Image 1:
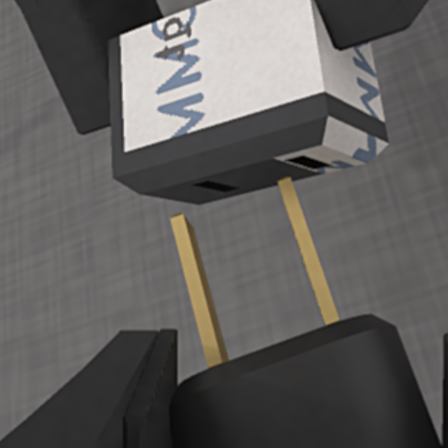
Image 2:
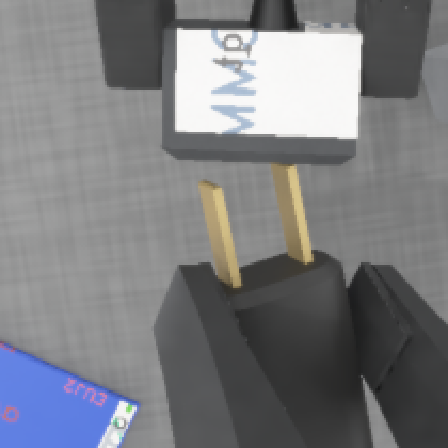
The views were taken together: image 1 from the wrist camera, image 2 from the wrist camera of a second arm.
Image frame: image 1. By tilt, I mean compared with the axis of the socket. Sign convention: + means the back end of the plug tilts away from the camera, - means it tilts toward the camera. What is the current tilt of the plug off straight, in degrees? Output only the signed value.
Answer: -6
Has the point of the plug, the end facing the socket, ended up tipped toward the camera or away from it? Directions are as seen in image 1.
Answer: Away from it
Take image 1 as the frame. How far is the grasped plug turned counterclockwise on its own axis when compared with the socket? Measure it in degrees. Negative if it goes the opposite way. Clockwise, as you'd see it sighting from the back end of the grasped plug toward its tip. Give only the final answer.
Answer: -27
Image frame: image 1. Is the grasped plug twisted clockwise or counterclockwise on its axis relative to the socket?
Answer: Clockwise
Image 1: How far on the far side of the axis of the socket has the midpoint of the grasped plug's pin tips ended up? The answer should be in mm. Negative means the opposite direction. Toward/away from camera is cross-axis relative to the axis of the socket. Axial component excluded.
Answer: +0.9
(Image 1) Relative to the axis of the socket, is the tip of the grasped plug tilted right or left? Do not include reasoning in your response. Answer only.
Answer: Left
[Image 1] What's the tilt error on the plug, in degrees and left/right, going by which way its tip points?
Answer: 11° left
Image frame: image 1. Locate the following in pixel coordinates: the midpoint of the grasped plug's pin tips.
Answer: (233, 202)
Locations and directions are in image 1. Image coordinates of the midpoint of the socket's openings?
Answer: (261, 175)
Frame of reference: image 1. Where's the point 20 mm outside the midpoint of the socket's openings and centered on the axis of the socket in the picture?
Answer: (282, 359)
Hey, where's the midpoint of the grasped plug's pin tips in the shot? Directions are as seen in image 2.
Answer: (246, 172)
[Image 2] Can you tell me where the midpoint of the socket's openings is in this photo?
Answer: (269, 155)
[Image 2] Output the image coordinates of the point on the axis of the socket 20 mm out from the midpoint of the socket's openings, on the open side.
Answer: (265, 275)
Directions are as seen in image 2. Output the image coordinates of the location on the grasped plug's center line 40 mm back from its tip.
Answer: (291, 398)
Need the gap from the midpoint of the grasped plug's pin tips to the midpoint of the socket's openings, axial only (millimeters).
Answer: 2.6 mm
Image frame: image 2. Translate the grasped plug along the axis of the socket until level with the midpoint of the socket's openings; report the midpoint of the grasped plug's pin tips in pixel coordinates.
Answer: (246, 156)
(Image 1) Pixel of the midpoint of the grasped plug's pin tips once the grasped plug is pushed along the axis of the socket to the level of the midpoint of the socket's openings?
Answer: (231, 180)
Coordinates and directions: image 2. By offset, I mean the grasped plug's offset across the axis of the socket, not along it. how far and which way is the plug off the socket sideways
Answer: 3.5 mm left
